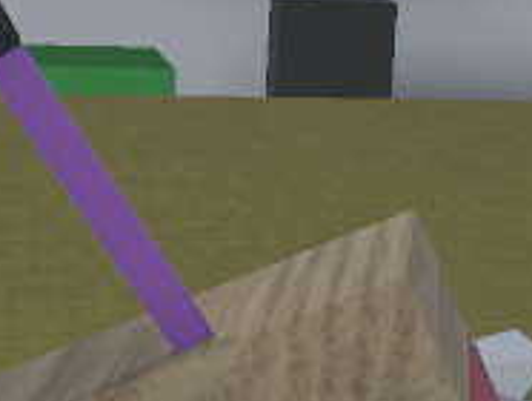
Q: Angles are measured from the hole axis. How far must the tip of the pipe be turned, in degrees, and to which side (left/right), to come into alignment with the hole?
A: 9 degrees, left

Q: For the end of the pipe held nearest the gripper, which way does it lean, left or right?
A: left

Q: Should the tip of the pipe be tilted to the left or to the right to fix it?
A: The tip should be tilted to the left.
